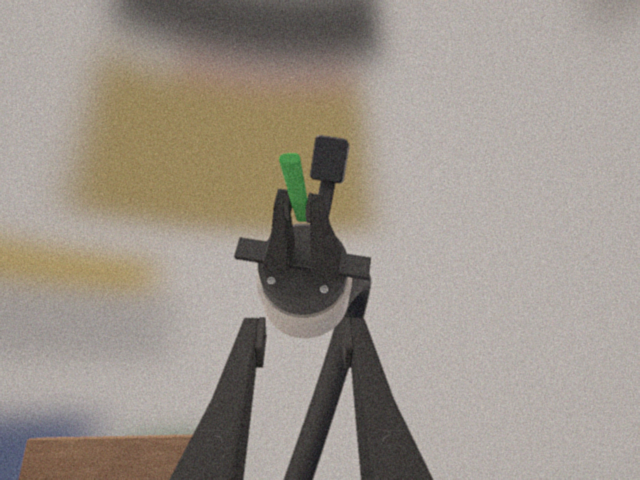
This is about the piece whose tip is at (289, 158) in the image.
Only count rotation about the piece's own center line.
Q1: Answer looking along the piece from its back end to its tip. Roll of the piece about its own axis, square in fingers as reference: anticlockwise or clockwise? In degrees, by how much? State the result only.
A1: clockwise, 11°

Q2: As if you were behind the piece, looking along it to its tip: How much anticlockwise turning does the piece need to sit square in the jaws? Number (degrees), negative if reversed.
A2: +11

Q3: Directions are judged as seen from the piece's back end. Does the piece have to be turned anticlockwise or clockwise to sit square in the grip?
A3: anticlockwise

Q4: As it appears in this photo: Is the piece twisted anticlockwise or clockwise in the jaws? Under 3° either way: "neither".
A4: anticlockwise
